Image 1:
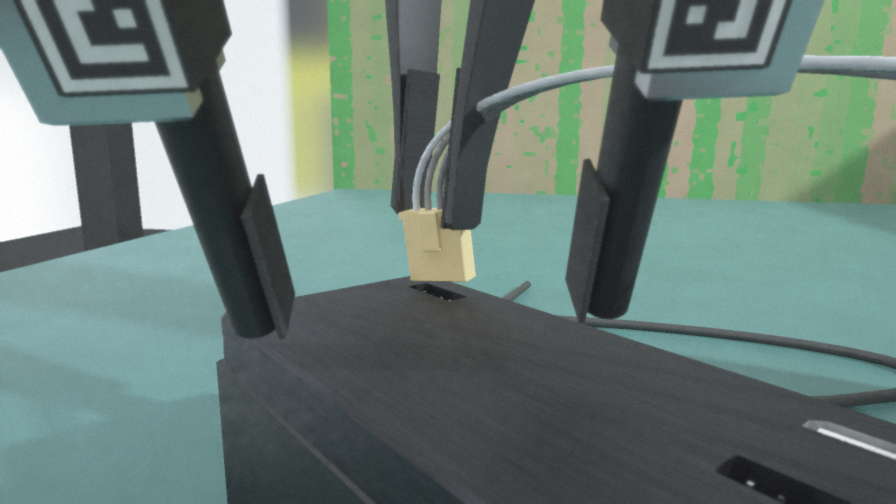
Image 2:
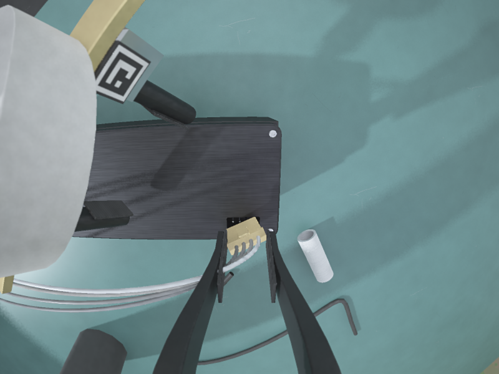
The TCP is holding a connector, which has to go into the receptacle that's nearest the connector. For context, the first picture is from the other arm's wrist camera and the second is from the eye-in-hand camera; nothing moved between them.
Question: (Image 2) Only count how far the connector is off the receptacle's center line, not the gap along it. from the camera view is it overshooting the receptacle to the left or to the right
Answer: to the left
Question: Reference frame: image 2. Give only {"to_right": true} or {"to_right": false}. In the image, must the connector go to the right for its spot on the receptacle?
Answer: {"to_right": true}
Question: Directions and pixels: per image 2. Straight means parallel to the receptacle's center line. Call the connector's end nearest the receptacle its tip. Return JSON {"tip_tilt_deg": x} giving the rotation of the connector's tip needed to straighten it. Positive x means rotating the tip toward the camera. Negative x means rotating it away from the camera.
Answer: {"tip_tilt_deg": 5}
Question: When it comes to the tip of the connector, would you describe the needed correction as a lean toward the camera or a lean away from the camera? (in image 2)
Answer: Toward
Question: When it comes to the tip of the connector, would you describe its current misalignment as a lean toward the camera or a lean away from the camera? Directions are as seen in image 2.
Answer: Away
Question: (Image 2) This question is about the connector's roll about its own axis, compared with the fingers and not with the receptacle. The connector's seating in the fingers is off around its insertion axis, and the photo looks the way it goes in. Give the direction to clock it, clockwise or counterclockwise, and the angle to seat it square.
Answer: clockwise, 23°
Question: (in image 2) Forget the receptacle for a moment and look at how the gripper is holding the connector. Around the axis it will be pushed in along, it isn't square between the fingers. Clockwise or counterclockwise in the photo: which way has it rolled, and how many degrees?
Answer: counterclockwise, 23 degrees
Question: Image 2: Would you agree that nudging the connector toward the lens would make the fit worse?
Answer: No
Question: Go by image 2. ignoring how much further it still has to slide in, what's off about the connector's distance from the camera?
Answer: it's too far
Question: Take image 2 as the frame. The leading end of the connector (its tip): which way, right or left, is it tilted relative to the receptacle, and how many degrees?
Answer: Left, 5°
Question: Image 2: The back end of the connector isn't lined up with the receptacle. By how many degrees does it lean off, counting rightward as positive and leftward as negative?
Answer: +5°
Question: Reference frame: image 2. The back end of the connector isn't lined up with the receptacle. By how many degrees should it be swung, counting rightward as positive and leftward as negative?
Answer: -5°
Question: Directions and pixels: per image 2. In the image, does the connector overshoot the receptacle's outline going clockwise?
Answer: No.
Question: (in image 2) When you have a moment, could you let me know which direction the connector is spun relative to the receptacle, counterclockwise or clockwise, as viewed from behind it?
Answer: Counterclockwise
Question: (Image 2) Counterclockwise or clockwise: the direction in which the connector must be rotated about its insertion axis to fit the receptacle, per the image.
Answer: clockwise
